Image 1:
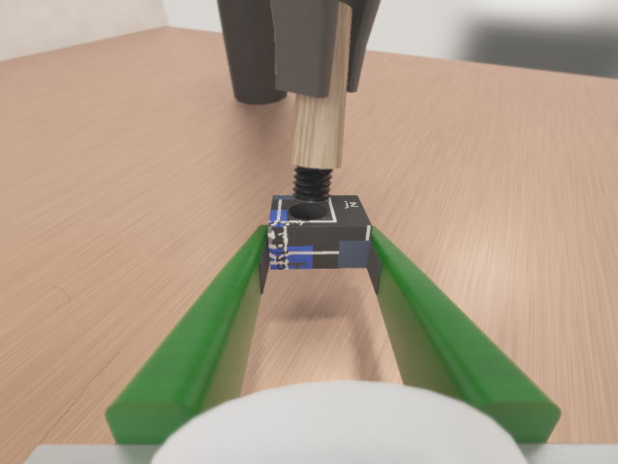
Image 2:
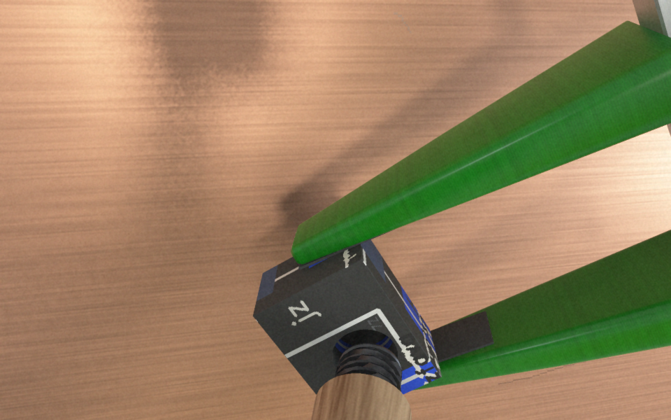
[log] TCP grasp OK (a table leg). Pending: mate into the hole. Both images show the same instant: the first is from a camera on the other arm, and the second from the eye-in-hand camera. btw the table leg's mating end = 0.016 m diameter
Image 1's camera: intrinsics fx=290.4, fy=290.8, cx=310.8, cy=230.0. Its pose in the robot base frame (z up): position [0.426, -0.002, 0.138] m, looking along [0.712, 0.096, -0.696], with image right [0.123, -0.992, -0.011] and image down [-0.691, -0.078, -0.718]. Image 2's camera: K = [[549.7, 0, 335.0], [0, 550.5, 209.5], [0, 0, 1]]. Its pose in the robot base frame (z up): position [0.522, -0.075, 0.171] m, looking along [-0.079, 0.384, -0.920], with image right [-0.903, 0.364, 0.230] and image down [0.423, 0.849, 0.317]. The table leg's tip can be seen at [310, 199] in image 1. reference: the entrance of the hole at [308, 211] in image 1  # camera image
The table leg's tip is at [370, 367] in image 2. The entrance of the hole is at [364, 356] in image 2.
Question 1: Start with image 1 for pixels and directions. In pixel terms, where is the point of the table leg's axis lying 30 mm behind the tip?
[318, 122]
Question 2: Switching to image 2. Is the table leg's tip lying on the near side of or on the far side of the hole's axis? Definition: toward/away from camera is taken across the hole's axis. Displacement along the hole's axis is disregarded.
near side
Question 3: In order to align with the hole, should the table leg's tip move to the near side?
no
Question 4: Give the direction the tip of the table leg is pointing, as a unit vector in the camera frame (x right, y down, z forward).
[0.17, -0.41, 0.90]
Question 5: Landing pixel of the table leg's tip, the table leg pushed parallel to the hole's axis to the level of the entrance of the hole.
[368, 351]
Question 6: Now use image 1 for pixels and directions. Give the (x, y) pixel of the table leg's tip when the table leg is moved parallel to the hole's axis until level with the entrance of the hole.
[310, 212]
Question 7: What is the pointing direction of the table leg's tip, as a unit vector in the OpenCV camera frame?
[-0.10, 0.93, 0.36]
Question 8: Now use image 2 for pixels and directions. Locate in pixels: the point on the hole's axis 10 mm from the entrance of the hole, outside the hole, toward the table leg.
[366, 384]
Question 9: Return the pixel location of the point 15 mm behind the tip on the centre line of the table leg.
[362, 414]
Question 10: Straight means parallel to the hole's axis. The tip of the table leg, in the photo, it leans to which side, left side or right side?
right
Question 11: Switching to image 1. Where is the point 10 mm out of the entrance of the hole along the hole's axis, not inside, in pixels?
[308, 189]
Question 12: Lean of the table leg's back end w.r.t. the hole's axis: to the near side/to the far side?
far side
